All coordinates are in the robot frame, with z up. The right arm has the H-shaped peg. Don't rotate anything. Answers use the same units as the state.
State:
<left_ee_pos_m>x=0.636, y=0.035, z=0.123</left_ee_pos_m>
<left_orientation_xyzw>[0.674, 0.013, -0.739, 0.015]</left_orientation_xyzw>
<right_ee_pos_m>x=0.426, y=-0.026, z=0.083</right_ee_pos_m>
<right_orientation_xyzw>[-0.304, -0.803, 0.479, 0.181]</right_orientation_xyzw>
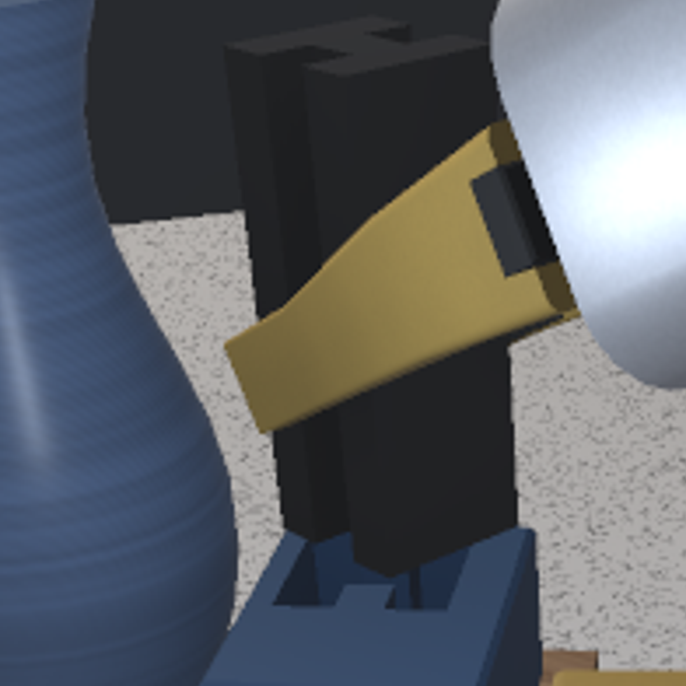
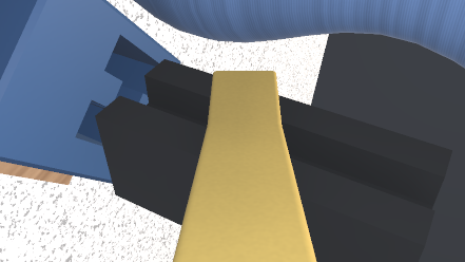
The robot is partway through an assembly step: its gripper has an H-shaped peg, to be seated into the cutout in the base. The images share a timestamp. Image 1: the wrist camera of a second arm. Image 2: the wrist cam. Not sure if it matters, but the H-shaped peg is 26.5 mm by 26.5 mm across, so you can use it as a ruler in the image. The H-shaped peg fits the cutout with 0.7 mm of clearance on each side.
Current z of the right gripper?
0.083 m
